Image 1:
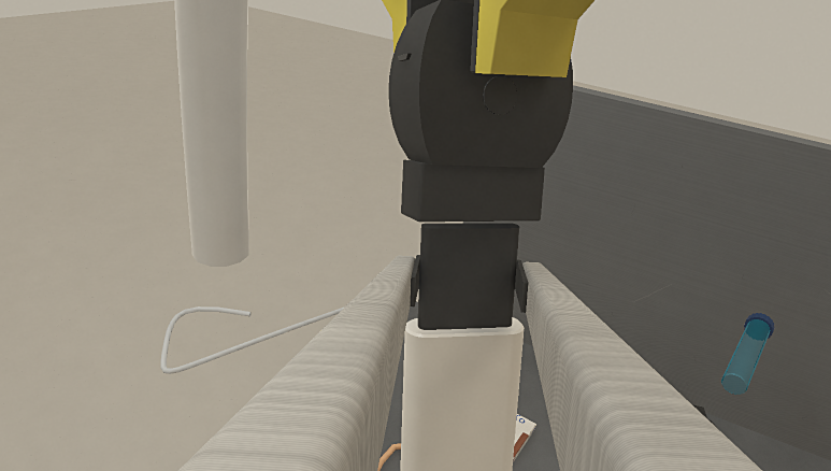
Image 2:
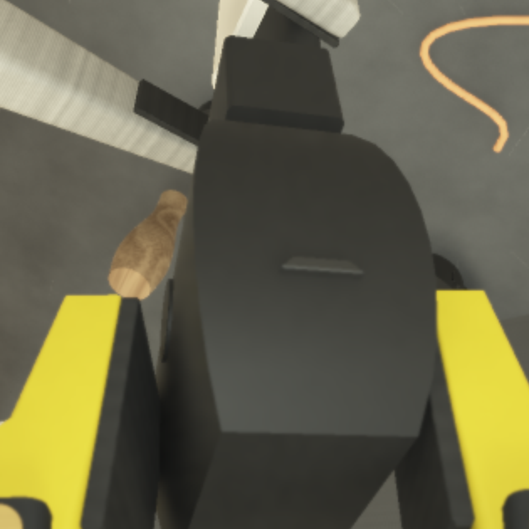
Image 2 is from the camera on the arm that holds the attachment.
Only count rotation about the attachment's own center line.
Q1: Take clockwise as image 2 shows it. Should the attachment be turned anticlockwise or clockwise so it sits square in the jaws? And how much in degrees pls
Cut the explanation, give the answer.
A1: 13° anticlockwise
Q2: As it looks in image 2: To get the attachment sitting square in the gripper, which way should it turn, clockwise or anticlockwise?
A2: anticlockwise
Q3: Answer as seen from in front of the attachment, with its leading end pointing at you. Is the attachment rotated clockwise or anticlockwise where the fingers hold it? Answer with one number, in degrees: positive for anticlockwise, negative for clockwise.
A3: +13
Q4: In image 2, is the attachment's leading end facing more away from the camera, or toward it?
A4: away
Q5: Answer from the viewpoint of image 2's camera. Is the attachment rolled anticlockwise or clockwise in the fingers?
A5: clockwise
